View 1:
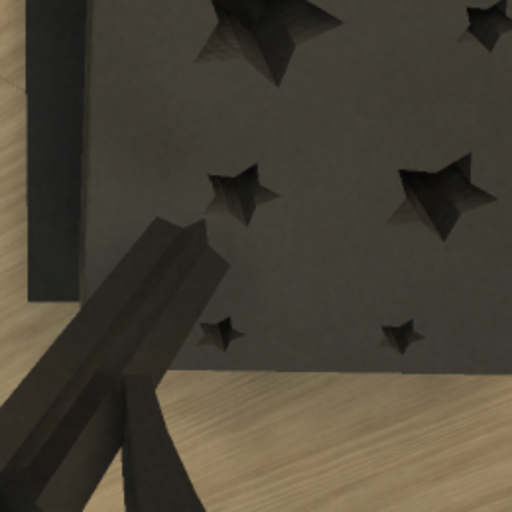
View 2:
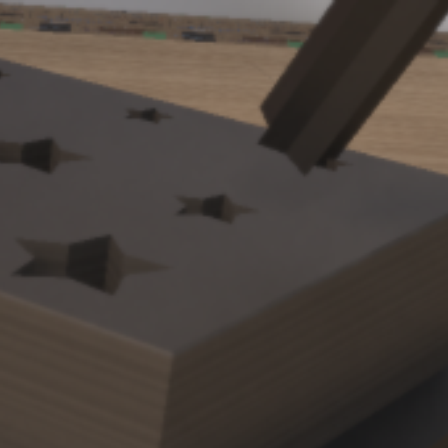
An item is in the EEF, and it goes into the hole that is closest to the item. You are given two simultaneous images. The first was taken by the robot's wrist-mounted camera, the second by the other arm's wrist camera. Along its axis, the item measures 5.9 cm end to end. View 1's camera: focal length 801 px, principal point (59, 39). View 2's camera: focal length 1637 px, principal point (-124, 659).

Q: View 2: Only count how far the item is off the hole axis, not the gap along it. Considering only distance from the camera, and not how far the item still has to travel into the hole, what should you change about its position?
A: Move it farther from the camera

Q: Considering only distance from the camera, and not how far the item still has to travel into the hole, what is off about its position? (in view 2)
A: It is too close to the camera

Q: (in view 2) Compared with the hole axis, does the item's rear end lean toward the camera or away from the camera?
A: Toward

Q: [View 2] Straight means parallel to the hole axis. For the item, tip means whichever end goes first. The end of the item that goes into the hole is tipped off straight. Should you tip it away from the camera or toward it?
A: toward

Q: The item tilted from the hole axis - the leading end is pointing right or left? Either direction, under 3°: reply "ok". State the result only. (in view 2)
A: Left

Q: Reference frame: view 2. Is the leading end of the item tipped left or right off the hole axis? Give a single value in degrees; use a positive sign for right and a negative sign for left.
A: -23

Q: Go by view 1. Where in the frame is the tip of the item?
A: (187, 249)

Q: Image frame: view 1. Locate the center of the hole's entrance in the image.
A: (239, 195)

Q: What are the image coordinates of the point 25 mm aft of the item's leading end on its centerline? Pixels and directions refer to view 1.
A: (128, 333)

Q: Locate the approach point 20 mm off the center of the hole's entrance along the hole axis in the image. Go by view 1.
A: (261, 268)

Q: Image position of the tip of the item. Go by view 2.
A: (293, 140)

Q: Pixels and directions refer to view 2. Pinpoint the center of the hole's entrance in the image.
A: (213, 207)

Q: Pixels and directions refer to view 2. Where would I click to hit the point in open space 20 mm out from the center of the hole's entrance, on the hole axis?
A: (232, 87)

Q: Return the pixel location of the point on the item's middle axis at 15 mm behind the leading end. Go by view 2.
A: (345, 69)

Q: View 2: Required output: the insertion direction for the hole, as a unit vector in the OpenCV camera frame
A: [-0.04, 0.83, 0.56]

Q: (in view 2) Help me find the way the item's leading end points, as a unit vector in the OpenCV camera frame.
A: [-0.33, 0.48, 0.81]

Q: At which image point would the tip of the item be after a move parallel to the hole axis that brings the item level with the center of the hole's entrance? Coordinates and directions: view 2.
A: (278, 222)

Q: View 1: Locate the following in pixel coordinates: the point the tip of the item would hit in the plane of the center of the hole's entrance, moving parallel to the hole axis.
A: (178, 201)
